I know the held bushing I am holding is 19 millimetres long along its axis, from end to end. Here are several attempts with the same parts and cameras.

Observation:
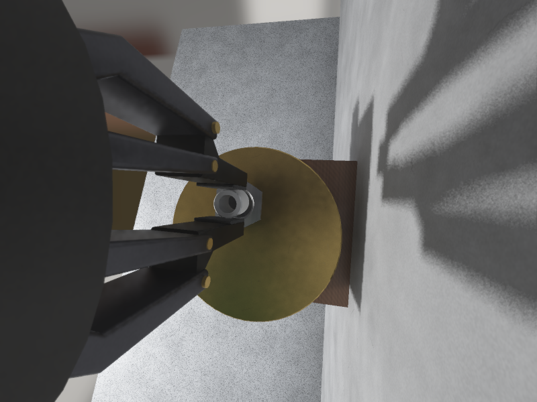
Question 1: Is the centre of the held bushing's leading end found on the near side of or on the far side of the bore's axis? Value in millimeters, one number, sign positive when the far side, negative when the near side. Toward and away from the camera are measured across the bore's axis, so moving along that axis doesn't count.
-4.9
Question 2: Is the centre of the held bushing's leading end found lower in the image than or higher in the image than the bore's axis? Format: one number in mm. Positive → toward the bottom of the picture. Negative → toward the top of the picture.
-1.7

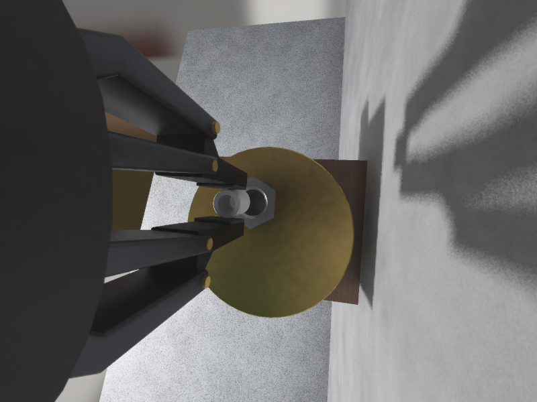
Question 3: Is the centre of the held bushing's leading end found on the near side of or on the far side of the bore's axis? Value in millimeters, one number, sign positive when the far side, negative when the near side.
2.6
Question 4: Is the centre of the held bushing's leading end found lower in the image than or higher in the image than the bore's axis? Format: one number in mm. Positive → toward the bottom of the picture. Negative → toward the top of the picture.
-0.7

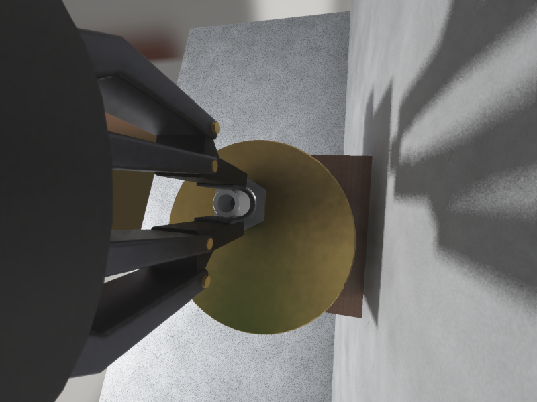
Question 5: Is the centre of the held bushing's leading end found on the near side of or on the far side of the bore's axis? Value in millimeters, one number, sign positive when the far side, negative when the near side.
0.0
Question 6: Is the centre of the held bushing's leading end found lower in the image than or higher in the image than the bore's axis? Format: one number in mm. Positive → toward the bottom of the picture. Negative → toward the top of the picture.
0.0

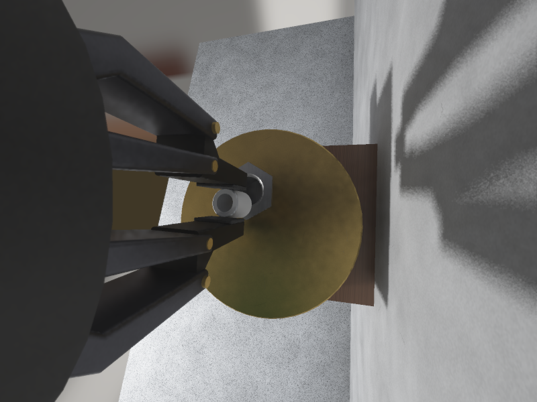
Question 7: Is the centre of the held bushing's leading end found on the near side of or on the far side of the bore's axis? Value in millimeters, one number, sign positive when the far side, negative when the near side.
0.1
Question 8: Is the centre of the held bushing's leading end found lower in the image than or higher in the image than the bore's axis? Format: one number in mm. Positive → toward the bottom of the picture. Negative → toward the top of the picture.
9.9
